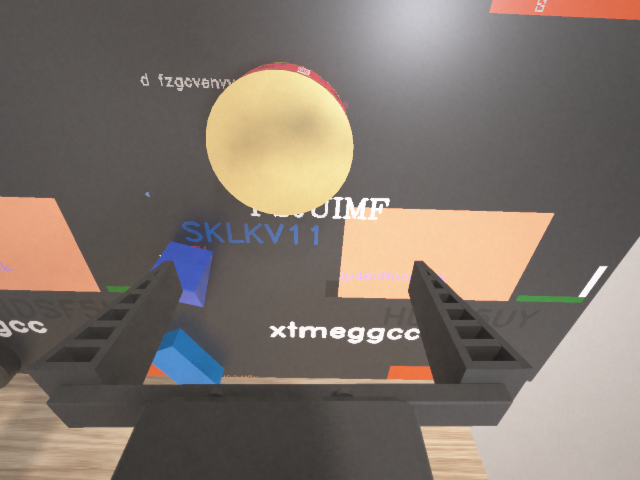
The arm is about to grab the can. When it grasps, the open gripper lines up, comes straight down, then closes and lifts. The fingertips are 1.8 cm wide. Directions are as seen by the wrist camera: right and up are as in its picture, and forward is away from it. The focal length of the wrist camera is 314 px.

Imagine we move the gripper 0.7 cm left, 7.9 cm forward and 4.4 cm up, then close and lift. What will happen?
A finger catches its edge, and pushes it aside.
